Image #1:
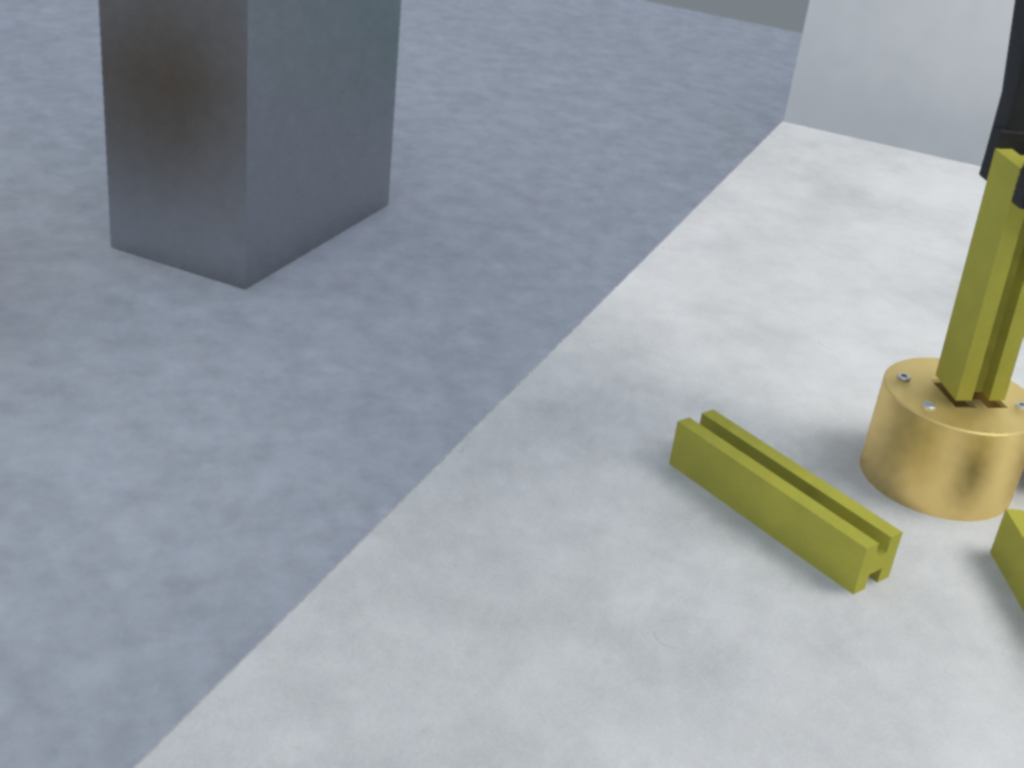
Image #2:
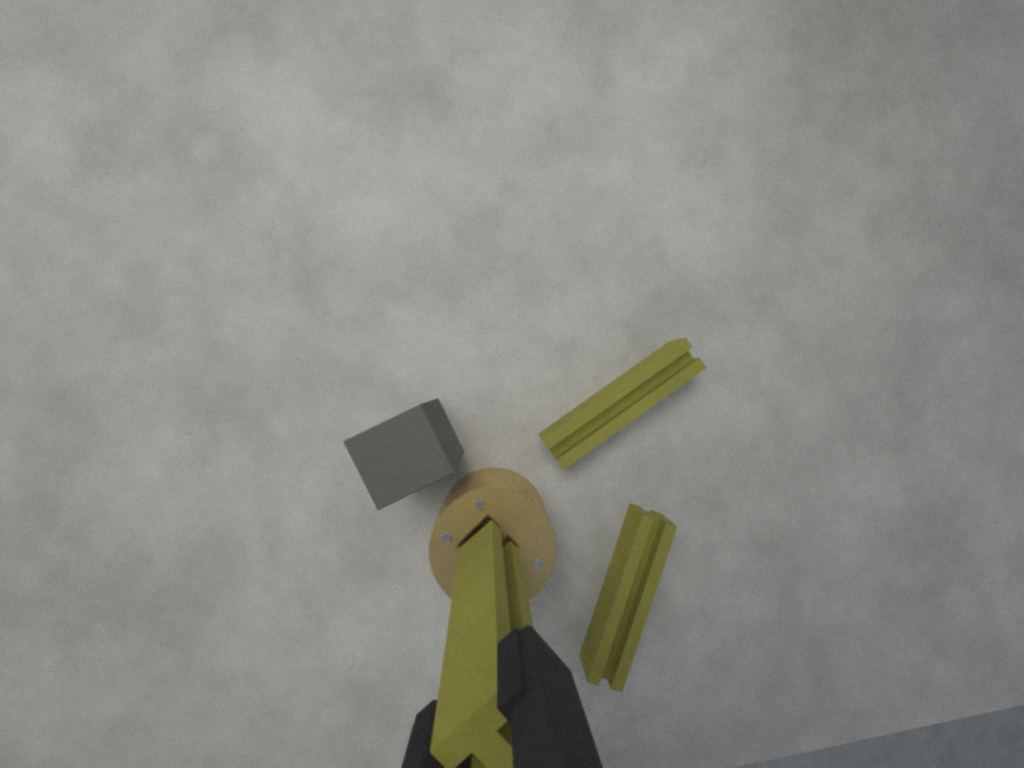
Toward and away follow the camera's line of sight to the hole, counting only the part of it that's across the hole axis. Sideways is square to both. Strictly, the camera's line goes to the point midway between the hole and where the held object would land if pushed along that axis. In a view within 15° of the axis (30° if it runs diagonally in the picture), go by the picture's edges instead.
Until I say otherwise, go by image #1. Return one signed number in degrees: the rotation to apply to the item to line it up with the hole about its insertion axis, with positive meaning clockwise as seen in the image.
-3
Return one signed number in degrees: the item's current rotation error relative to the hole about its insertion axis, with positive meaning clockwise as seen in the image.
3
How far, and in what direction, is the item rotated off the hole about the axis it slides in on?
3 degrees clockwise
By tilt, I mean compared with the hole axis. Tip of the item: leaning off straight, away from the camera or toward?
Away
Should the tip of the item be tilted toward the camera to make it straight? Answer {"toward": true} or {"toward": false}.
{"toward": true}
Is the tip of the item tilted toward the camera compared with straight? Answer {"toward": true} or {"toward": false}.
{"toward": false}
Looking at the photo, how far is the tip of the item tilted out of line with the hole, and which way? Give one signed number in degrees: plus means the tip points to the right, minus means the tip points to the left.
2°
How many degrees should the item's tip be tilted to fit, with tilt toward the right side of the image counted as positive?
-2°
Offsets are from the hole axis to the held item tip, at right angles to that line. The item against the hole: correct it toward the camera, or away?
away
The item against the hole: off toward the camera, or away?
toward the camera
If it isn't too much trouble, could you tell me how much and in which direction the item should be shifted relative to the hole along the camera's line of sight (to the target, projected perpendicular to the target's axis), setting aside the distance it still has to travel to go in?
1 mm away from the camera
